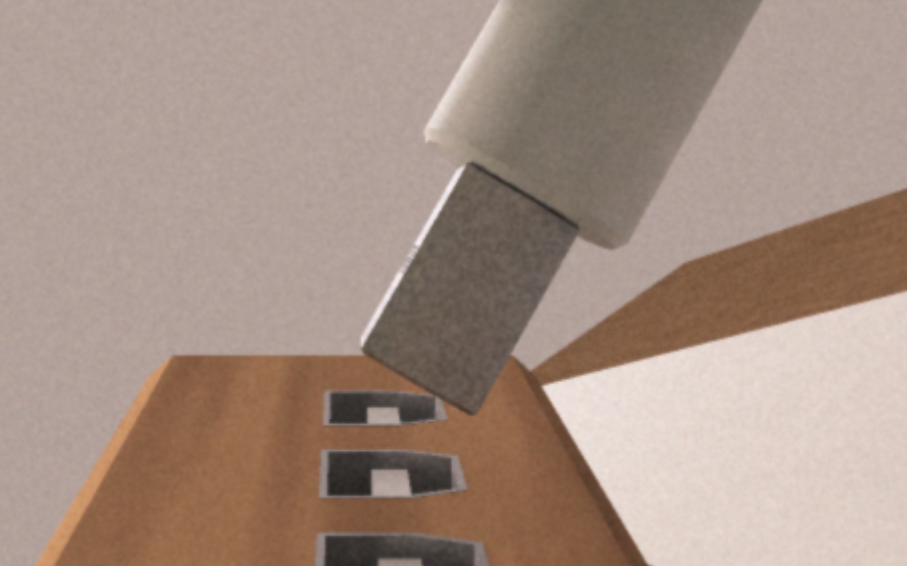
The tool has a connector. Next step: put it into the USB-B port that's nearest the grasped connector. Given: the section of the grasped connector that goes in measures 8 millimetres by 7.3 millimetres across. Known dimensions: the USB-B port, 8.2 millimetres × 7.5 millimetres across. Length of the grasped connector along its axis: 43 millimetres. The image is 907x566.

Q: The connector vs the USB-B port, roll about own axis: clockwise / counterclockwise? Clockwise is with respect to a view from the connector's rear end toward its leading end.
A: clockwise

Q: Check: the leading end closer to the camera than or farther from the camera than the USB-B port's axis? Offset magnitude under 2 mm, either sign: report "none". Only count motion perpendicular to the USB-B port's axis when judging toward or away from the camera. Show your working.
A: Leading end at (414, 378), USB-B port at (391, 473)
Gap along the axis ≈ 6.4 mm
Pushed straight in, it lands at (414, 490)
Its miss has a component of 17.0 px closer to the camera
Scale that way ≈ 5.54 px/mm
Offset = 17.0 / 5.54 = 3.1 mm
Answer: closer

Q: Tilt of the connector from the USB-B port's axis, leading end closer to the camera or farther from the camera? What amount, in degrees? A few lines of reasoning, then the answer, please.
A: If it were straight, the connector would be seen about 76° from end-on
It's seen about 86° from end-on
Its rear end leans 86 - 76 = 10° farther from the camera, so its leading end points closer to the camera
Answer: 10° closer

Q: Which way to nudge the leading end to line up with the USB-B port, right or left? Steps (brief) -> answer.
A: Leading end at (414, 378), USB-B port at (391, 473)
Gap along the axis ≈ 6.4 mm
Pushed straight in, it lands at (414, 490)
Its miss has a component of 23.0 px right
Scale that way ≈ 17.27 px/mm
Offset = 23.0 / 17.27 = 1.3 mm
Answer: left

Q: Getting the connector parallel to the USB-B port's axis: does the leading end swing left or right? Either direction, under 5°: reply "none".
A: right

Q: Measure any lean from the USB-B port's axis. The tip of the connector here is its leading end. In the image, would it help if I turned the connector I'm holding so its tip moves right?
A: Yes
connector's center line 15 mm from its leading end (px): (544, 150)
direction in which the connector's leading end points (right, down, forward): [-0.50, 0.86, -0.11]
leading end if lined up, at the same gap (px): (391, 366)
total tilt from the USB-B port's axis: 31°
